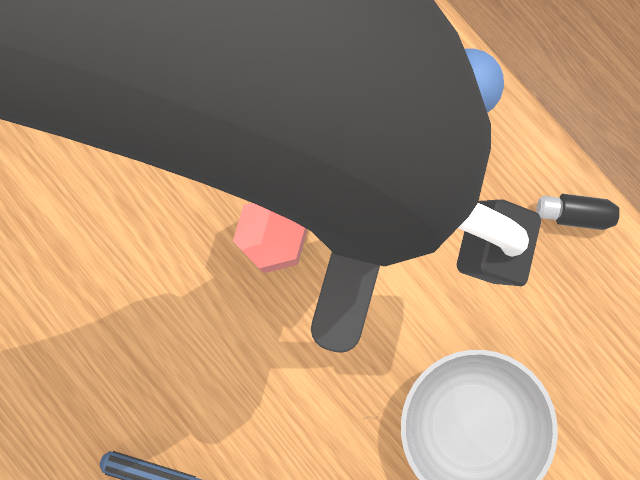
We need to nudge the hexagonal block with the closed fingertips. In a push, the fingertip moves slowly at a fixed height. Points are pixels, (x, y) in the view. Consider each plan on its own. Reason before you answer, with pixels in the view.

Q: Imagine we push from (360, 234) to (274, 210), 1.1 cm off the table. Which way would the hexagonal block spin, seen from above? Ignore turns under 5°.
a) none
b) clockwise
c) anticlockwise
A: Center of mass: (271, 235)
Looking along the push, its line passes 1.7 cm right of the center of mass.
Pushing on the right turns it counterclockwise.
Answer: c

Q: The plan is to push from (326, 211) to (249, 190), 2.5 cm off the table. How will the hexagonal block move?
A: Center of mass: (271, 235)
Looking along the push, its line passes 2.3 cm right of the center of mass.
Pushing on the right turns it counterclockwise.
Answer: It slides, and turns counterclockwise by about 25° (seen from above).

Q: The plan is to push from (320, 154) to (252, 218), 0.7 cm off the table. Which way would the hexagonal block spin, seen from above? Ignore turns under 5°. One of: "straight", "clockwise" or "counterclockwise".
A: Center of mass: (271, 235)
Looking along the push, its line passes 1.8 cm right of the center of mass.
Pushing on the right turns it counterclockwise.
Answer: counterclockwise
